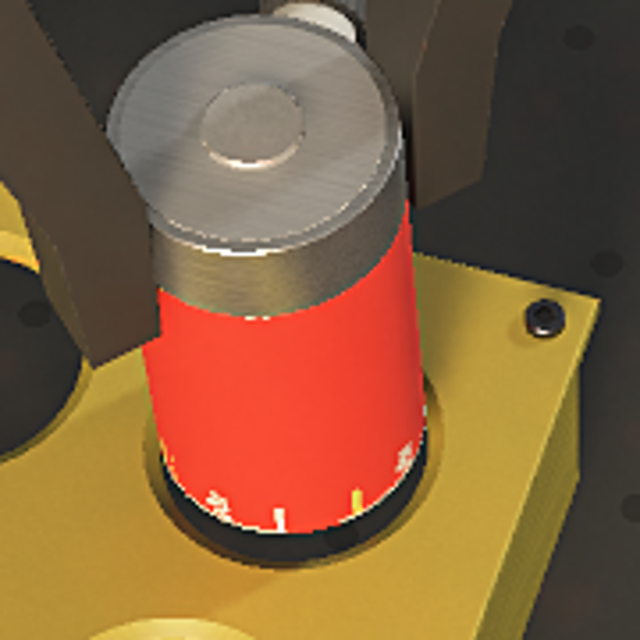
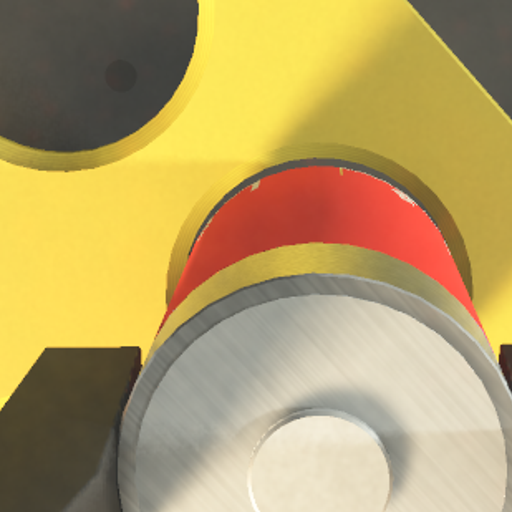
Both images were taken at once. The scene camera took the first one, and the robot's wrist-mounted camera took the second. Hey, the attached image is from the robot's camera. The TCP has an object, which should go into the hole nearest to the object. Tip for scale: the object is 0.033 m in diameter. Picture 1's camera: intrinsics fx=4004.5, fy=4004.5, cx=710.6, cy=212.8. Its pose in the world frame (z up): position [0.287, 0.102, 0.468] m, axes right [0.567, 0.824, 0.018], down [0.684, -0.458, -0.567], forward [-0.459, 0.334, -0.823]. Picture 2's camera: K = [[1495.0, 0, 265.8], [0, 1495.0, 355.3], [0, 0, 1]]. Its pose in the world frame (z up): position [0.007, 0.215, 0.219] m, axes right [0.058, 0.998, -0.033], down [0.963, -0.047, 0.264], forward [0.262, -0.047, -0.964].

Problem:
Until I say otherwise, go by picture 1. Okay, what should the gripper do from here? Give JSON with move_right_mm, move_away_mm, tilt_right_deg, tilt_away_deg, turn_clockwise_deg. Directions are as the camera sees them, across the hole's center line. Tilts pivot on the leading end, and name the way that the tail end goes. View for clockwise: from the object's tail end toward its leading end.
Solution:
{"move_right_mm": -0.1, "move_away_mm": -0.2, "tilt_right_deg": 0, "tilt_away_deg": 0, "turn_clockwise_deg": 0}
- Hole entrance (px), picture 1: (294, 438)
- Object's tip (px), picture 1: (292, 419)
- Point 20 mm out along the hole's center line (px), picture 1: (282, 352)
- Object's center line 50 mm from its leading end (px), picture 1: (260, 186)
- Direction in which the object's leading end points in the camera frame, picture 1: [-0.01, 0.57, 0.82]
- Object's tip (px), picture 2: (320, 303)
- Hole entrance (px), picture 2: (318, 296)
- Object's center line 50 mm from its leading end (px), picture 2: (320, 433)
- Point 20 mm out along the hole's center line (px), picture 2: (319, 337)
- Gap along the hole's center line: 4 mm
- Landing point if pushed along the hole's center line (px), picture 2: (319, 295)
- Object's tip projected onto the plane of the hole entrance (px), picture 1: (294, 437)
